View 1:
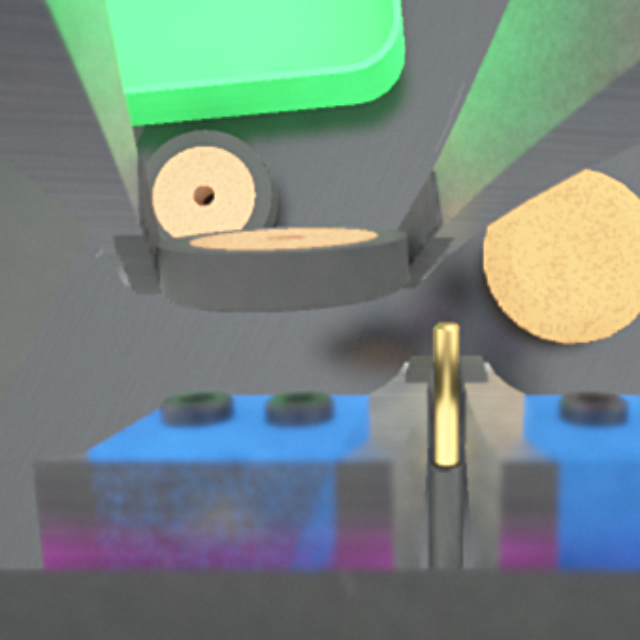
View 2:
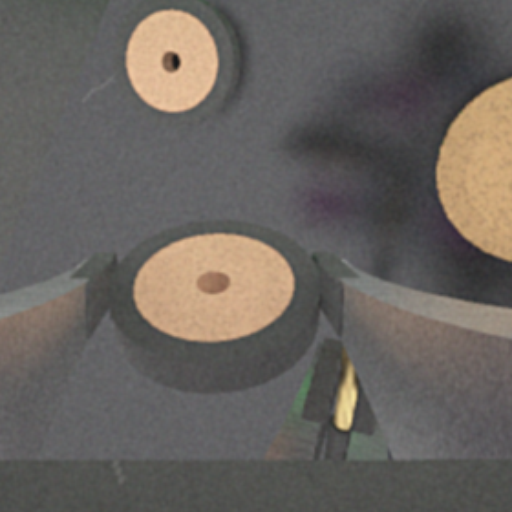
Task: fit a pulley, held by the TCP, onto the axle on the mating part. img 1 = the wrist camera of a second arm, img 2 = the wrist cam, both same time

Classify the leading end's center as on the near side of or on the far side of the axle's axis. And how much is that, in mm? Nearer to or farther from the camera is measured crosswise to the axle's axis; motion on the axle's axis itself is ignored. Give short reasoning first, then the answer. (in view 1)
View 1: leading end at (290, 287), axle at (446, 324)
View 2: leading end at (216, 314), axle at (356, 335)
Let g be the gap along the axis, d the offset away from view 1's camera, and s the offset to the right in view 1
s ≈ -33.4 mm
In view 1 it looks 7.4 mm out along the axis: 0.98 g + 0.2 d + 0.02 s = 7.4
In view 2 it looks -0.7 mm out along the axis: 0.72 g + 0.69 d + 0.03 s = -0.7
Solving: g = 10.3 mm, d = -10.4 mm
Answer: near side, 10.4 mm
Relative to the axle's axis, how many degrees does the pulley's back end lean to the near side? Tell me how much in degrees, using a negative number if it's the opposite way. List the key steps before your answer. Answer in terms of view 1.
If it were straight, the pulley would be seen about 82° from end-on
It's seen about 80° from end-on
Its back end leans 82 - 80 = 2° to the near side, so its leading end points to the far side
Answer: 2
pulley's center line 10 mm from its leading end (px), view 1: (286, 238)
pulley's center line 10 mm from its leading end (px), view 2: (213, 283)
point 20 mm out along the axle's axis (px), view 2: (365, 272)
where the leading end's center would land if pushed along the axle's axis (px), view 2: (217, 345)
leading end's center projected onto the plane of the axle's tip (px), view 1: (293, 337)
